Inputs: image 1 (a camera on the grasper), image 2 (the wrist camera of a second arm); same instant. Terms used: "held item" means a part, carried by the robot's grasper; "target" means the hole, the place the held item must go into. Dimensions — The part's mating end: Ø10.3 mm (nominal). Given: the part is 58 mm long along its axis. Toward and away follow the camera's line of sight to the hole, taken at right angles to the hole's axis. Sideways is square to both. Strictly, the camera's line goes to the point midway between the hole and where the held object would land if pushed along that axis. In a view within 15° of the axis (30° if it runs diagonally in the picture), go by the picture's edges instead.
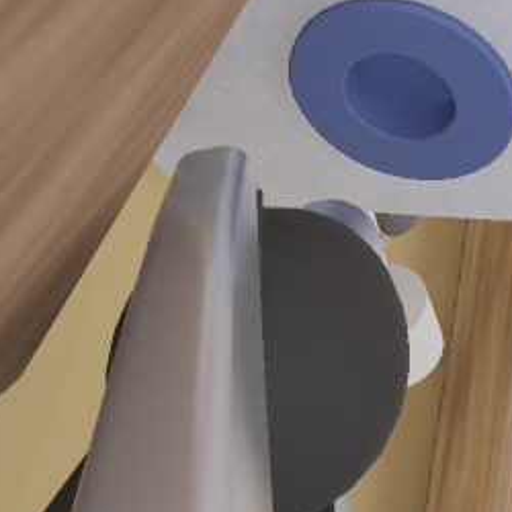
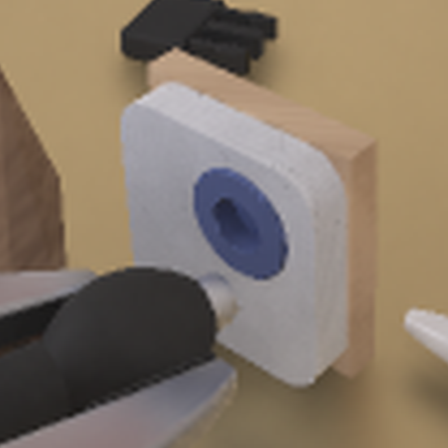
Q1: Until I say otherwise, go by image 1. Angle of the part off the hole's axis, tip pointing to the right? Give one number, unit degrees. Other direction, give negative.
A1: 6
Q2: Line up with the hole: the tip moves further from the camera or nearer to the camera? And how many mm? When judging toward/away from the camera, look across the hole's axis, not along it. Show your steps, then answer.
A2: Image 1: tip at (341, 234), hole at (398, 99)
Image 2: tip at (225, 295), hole at (236, 226)
Let g be the gap along the axis, d the offset away from image 1's camera, and s the offset to the right in image 1
s ≈ 0.1 mm
In image 1 it looks 15.0 mm out along the axis: 0.72 g + 0.7 d = 15.0
In image 2 it looks 9.0 mm across the axis (down is positive): 0.98 d - 0.18 s = 9.0
Solving: g = 11.9 mm, d = 9.2 mm
Answer: Nearer, 9.2 mm
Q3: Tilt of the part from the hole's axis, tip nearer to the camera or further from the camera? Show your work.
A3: If it were straight, the part would be seen about 53° from end-on
It's seen about 41° from end-on
Its back end leans 53 - 41 = 12° nearer to the camera, so its tip points further from the camera
Answer: Further
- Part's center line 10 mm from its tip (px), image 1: (304, 291)
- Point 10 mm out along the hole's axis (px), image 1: (369, 166)
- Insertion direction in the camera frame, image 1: [0.37, -0.68, 0.63]
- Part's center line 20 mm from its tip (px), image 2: (132, 342)
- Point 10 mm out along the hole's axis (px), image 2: (201, 253)
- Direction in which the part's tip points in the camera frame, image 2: [0.78, -0.26, 0.57]
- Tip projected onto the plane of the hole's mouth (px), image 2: (267, 261)
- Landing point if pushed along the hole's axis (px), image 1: (375, 153)
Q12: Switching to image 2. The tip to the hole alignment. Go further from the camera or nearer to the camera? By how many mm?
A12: Further, 1.5 mm
